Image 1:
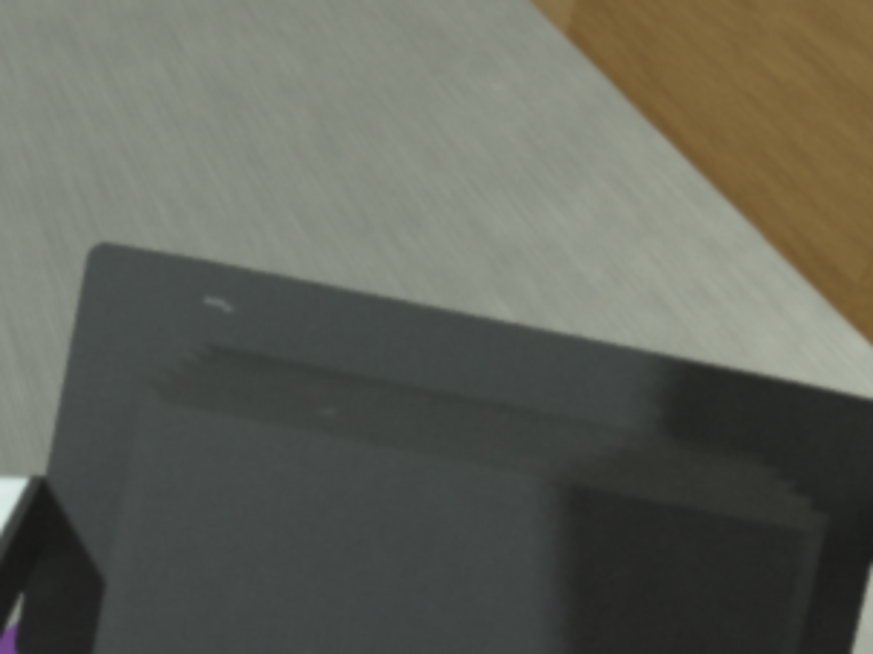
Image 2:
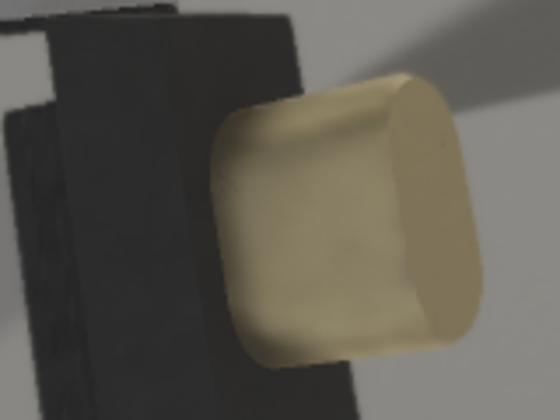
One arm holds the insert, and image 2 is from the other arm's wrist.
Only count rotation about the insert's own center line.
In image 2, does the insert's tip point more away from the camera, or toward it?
Toward
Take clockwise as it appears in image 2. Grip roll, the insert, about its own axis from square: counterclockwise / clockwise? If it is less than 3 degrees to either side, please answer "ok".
Counterclockwise
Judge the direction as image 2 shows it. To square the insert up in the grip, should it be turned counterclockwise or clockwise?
Clockwise
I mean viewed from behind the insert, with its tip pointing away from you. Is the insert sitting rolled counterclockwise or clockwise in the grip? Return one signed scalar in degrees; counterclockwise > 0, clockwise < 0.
-10
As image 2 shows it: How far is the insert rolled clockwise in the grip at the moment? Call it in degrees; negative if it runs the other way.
-10
